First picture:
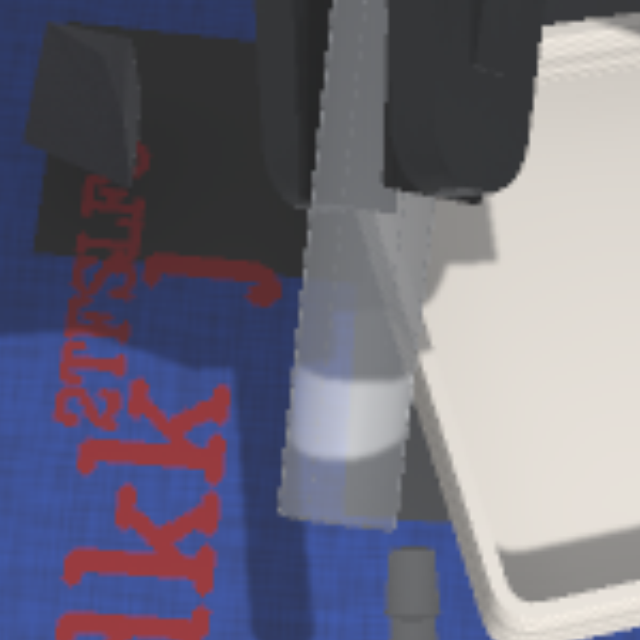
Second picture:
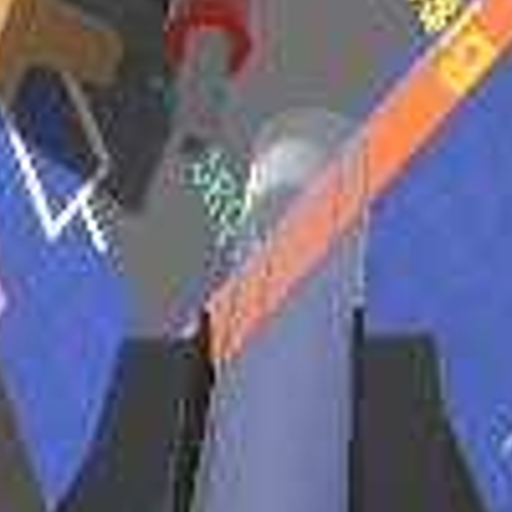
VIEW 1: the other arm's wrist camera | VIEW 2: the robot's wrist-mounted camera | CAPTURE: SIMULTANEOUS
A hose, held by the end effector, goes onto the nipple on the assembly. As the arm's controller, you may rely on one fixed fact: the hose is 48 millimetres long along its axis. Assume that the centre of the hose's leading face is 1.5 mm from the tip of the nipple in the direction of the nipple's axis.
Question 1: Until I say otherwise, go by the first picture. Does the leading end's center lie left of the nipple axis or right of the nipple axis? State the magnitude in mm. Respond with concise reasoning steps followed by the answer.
Leading end at (336, 522), nipple at (411, 548)
Gap along the axis ≈ 1.5 mm
Pushed straight on, it lands at (337, 541)
Its miss has a component of 74.5 px left
Scale that way ≈ 13.08 px/mm
Offset = 74.5 / 13.08 = 5.7 mm
So: Left, 5.7 mm

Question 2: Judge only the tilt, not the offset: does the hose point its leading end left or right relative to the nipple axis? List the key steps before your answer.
Leading end at (336, 522)
30 mm back along its center line: (382, 123)
If it were straight, that would be at (327, 116)
The difference has a component of 55.1 px right
At about 13.4 px/mm, that's 55.1 / 13.4 = 4.1 mm
Its tail end leans asin(4.1 / 30) = 8° that way, so its leading end points left
So: Left

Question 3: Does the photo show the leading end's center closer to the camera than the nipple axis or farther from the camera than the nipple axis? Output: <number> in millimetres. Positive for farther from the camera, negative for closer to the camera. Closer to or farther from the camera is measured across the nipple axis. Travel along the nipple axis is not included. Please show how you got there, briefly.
The first picture: leading end at (336, 522), nipple at (411, 548)
The second picture: leading end at (313, 154), nipple at (192, 145)
Let g be the gap along the axis, d the offset away from the first picture's camera, and s the offset to the right in the first picture
s ≈ -5.7 mm
In the first picture it looks 2.0 mm out along the axis: 1.0 g + 0.08 d = 2.0
In the second picture it looks 9.5 mm across the axis (right is positive): 0.88 d - 0.47 s = 9.5
Solving: g = 1.4 mm, d = 7.8 mm
So: 7.8
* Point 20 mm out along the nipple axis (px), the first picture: (408, 267)
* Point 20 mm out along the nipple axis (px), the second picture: (174, 268)
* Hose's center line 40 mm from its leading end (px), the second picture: (268, 509)
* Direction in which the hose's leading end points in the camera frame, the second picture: [0.02, -0.52, 0.85]
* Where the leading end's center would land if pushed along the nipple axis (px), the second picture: (313, 146)

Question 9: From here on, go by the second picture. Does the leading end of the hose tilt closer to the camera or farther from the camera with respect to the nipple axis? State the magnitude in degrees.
Closer, 7 degrees

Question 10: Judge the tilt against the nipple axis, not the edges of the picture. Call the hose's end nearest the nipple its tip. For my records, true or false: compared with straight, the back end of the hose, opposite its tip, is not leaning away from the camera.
False
